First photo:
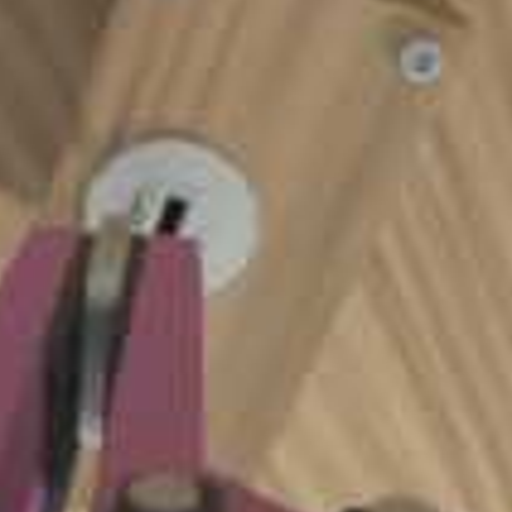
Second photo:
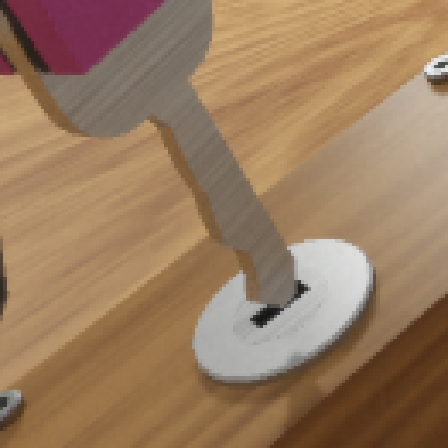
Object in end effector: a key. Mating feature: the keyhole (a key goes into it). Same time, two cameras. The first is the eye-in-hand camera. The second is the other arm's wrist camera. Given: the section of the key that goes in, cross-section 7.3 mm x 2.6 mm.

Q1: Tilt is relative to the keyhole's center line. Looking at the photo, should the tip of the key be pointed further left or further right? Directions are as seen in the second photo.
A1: It should be pointed further left.
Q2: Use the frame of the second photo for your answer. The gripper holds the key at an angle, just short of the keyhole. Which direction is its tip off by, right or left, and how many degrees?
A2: Right, 2 degrees
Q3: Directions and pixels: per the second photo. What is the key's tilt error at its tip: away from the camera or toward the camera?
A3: The tip is off by 2° away from the camera.
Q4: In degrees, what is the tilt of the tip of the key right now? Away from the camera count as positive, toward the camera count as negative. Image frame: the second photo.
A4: +2°
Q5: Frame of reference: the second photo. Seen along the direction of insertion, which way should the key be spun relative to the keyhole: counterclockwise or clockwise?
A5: It should be spun clockwise.
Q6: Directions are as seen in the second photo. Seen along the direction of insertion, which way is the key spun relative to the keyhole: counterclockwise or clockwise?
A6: It's spun counterclockwise.
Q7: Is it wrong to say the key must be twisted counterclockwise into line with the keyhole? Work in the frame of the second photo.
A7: Yes
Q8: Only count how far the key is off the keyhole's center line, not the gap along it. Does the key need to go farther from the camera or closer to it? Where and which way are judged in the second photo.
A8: Farther from the camera, by 4.6 mm.
